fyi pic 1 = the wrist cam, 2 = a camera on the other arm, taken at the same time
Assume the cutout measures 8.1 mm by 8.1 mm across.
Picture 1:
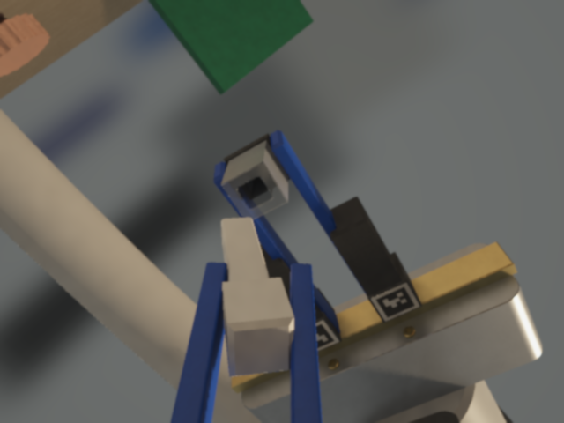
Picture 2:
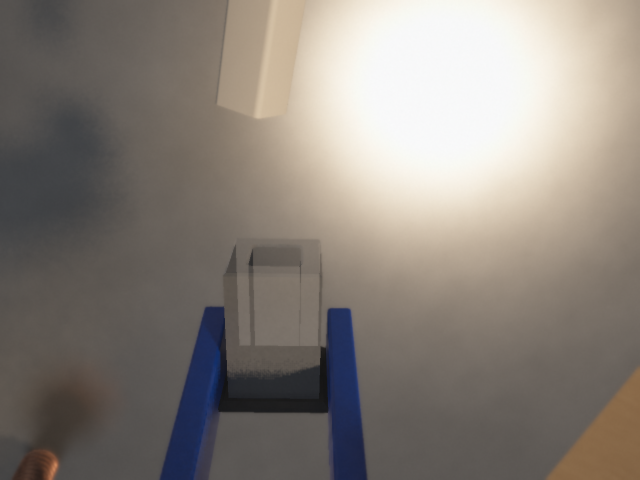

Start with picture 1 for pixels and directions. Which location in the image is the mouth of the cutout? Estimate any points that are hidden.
(254, 193)
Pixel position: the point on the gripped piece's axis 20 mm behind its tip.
(245, 270)
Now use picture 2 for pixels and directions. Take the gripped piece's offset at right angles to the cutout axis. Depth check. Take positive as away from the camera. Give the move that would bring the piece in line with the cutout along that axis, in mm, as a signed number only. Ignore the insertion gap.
-0.7
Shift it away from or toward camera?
Toward
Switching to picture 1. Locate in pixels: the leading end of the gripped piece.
(237, 232)
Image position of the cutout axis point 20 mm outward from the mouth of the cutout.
(250, 222)
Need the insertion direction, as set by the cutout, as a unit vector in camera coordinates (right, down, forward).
[0.01, -0.41, 0.91]
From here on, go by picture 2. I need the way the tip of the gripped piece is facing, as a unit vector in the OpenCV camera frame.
[-0.19, 0.88, 0.42]
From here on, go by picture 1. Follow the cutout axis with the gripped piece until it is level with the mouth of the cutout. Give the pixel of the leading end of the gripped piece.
(244, 197)
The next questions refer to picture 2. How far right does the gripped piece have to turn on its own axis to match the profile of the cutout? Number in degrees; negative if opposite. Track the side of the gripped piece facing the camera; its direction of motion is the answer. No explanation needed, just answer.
30
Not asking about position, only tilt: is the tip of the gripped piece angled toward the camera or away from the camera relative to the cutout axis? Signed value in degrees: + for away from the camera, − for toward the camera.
5
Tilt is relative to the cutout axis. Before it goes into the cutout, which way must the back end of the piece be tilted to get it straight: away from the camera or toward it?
The back end must be tilted 5° away from the camera.
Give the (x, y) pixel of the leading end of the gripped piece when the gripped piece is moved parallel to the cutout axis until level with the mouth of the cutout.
(254, 253)
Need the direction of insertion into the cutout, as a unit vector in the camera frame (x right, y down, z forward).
[-0.02, 0.93, 0.37]
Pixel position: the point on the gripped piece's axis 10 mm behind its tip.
(261, 36)
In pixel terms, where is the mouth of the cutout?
(275, 254)
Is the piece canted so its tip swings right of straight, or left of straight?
Left
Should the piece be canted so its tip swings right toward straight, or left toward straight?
Right
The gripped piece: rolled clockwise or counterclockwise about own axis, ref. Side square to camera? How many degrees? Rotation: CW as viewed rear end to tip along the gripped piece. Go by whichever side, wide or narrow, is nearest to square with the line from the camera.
Clockwise, 35°
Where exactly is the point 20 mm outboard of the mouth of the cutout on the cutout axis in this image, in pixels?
(274, 129)
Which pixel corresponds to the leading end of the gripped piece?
(251, 108)
